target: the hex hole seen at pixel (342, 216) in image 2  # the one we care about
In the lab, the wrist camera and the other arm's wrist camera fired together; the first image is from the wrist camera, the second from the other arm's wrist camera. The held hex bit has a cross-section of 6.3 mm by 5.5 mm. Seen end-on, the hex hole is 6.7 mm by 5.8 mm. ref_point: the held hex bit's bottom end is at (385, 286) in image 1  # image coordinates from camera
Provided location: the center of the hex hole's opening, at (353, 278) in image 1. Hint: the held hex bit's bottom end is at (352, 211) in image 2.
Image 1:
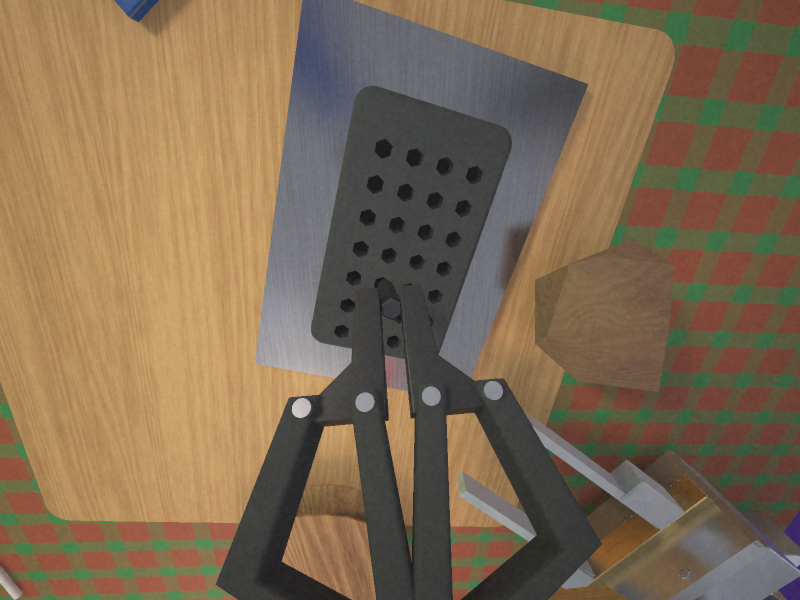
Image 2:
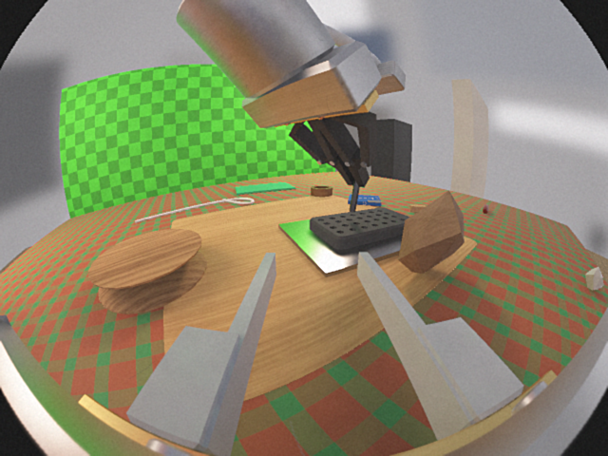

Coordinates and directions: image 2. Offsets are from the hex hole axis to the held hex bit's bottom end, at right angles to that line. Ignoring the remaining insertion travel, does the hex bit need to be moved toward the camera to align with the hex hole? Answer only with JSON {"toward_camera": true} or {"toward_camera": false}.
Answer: {"toward_camera": false}
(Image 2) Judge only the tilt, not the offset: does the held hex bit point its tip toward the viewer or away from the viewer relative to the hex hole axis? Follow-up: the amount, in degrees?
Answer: toward, 7°
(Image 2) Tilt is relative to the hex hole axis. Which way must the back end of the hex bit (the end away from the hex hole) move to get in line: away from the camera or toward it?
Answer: Toward it
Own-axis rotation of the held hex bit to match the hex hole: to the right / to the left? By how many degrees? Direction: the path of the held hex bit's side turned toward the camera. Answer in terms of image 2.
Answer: left, 19°
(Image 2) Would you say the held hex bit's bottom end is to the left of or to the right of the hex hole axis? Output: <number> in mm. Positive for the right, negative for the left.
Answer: 9
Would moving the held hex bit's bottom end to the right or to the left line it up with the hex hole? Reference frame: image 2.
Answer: left
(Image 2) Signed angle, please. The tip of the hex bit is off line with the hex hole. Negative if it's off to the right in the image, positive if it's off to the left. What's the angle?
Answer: 8°
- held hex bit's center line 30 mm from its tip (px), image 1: (390, 303)
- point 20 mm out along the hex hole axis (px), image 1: (351, 297)
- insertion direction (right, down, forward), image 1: [-0.07, -0.38, 0.92]
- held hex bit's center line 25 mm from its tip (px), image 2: (356, 185)
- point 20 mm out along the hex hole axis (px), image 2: (343, 196)
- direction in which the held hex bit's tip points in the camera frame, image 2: [-0.14, 0.96, 0.25]
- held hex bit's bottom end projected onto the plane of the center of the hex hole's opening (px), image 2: (351, 219)
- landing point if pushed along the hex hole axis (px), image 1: (384, 280)
